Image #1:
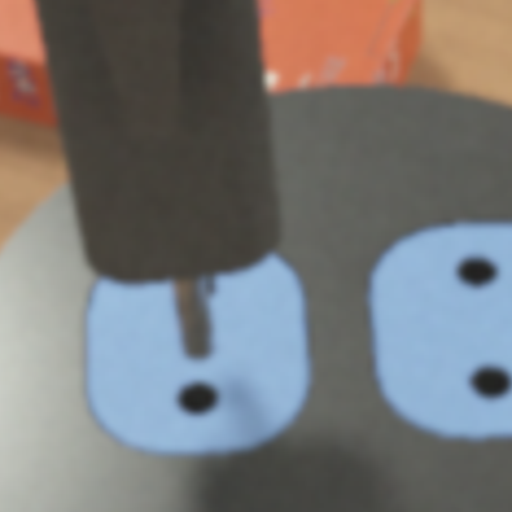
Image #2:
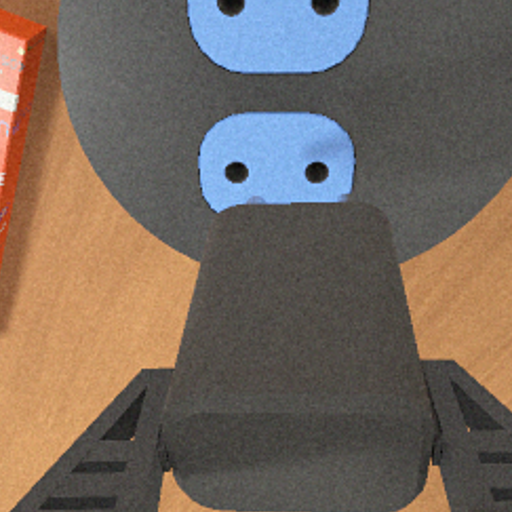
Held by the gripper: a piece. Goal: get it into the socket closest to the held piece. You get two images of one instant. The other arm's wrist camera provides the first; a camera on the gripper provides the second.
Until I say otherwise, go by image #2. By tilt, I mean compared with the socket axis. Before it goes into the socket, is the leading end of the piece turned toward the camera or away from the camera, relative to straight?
toward
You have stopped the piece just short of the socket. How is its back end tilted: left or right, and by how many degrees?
Left, 3°
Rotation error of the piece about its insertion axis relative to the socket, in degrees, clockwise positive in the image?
-3
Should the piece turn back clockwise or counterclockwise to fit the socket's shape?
clockwise
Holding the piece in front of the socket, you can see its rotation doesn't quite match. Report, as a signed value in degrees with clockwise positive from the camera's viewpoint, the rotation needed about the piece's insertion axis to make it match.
+3 degrees
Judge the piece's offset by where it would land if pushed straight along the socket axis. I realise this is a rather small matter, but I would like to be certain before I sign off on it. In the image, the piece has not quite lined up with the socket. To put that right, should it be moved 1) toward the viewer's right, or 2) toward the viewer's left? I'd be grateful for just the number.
2
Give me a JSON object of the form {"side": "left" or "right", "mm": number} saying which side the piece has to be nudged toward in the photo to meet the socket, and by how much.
{"side": "left", "mm": 5.1}
